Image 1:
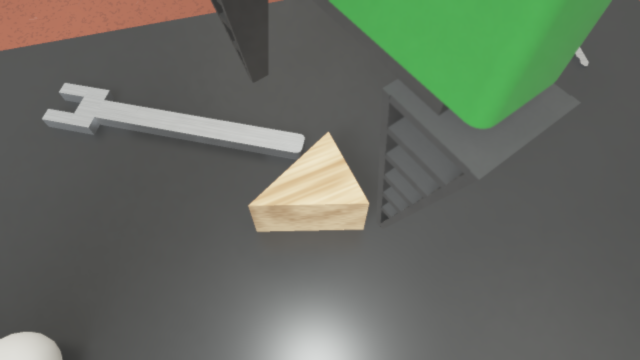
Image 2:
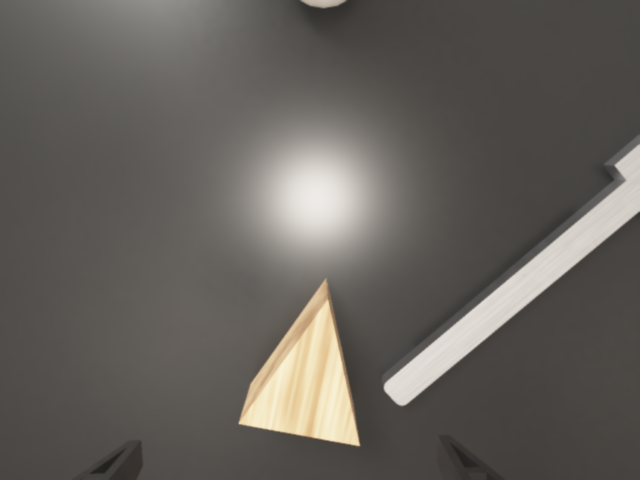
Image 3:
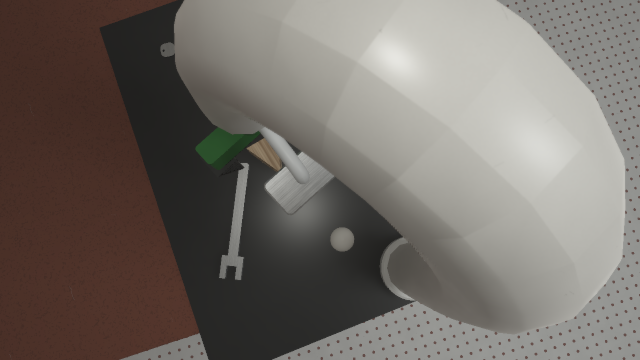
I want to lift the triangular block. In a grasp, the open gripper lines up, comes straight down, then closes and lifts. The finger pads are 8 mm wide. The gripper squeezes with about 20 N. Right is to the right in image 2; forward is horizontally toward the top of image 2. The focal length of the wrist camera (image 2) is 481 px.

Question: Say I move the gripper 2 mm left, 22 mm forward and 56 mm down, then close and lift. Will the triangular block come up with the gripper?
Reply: Yes

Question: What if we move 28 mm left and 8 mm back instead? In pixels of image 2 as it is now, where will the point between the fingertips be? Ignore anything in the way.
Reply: (198, 473)

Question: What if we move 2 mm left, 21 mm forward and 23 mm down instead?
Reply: (285, 355)

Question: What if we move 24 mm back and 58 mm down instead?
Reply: (297, 422)

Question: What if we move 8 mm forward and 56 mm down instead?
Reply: (297, 353)
